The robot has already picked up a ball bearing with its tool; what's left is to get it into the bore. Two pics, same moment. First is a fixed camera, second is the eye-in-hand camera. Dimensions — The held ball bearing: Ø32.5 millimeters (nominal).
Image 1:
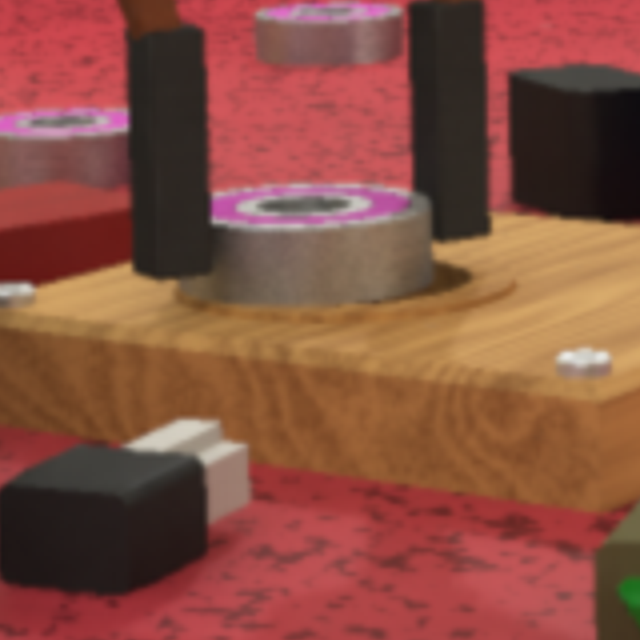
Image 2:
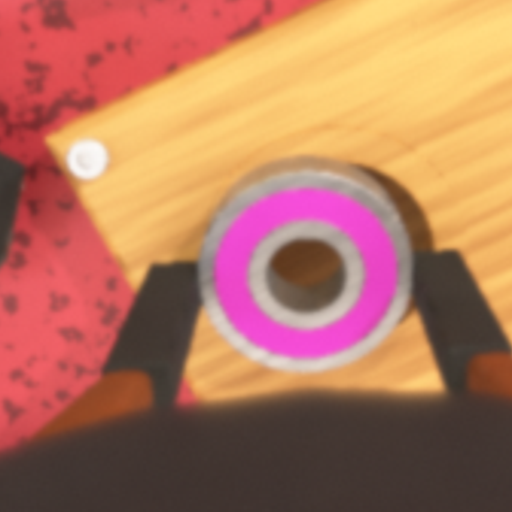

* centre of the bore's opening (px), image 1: (345, 279)
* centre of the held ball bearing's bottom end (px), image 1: (306, 281)
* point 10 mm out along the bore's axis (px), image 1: (343, 202)
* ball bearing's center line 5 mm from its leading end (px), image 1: (305, 242)
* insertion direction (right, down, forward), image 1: [0.03, 1.00, 0.08]
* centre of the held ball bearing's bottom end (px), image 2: (305, 250)
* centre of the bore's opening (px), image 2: (335, 257)
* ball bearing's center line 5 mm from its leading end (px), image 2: (305, 263)
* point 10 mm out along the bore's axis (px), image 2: (339, 283)
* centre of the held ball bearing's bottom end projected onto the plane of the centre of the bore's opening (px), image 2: (305, 250)
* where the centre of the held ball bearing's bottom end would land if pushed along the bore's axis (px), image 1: (306, 282)

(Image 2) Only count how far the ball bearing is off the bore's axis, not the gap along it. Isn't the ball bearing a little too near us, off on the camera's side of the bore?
Yes

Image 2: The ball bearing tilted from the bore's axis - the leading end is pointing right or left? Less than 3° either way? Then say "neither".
neither

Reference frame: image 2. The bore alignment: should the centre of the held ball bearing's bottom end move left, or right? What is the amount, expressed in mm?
right, 4.8 mm

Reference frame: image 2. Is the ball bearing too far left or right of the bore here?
left

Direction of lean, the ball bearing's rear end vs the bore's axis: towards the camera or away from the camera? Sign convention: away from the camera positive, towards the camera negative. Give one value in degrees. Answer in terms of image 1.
0

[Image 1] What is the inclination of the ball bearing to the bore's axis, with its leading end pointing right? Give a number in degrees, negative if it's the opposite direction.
0
